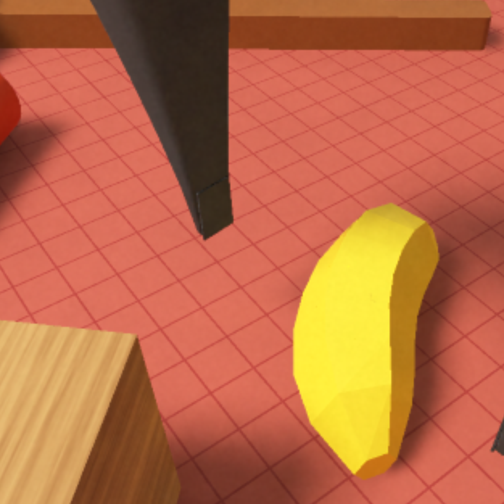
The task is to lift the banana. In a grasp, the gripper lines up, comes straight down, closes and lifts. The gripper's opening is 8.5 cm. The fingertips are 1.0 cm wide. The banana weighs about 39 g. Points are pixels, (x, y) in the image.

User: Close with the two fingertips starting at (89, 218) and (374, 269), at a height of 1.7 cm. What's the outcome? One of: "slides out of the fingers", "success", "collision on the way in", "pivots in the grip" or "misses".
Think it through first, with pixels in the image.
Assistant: Way in: a finger hits the banana at (375, 254).
Answer: collision on the way in
